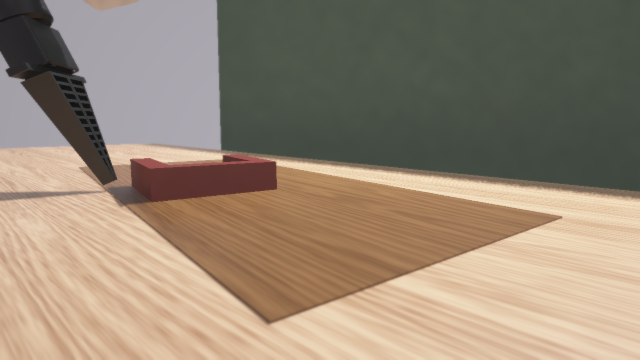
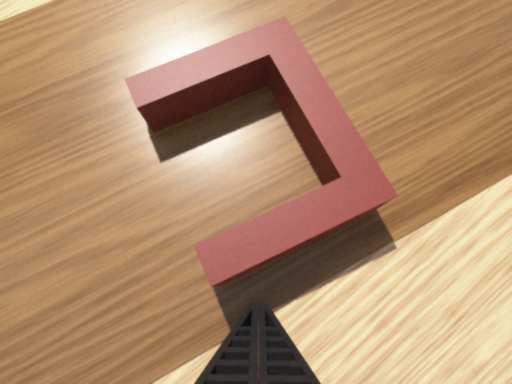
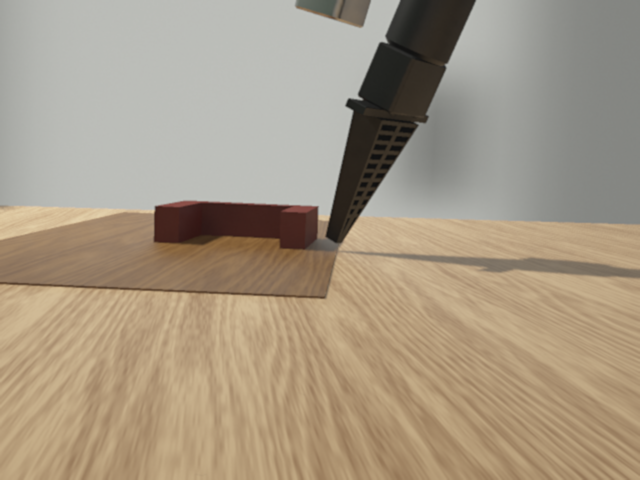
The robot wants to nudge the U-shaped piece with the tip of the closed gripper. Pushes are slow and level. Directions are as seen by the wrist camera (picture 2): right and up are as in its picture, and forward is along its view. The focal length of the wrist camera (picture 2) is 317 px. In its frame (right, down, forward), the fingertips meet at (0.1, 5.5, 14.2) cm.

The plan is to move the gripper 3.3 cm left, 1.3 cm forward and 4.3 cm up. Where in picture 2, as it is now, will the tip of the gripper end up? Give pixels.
(191, 216)

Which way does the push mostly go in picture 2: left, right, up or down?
up

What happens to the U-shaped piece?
It slides, and turns clockwise by about 25° (seen from above).
